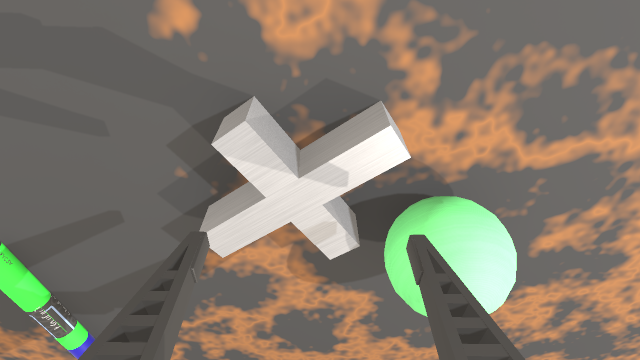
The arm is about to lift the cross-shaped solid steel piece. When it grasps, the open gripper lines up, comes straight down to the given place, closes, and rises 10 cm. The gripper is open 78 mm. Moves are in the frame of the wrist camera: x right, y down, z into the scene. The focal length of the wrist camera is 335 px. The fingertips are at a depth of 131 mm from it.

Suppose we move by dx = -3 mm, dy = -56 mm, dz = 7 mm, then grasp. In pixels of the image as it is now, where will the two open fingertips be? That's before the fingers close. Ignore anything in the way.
(206, 98) and (396, 103)

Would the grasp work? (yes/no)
no

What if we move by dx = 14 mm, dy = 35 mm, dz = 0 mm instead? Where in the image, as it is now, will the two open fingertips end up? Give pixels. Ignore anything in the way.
(243, 328) and (442, 330)

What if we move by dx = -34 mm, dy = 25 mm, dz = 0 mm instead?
(120, 304) and (321, 305)

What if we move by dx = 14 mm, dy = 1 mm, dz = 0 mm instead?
(244, 241) and (443, 243)

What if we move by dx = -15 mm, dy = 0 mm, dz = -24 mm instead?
(135, 251) and (378, 254)
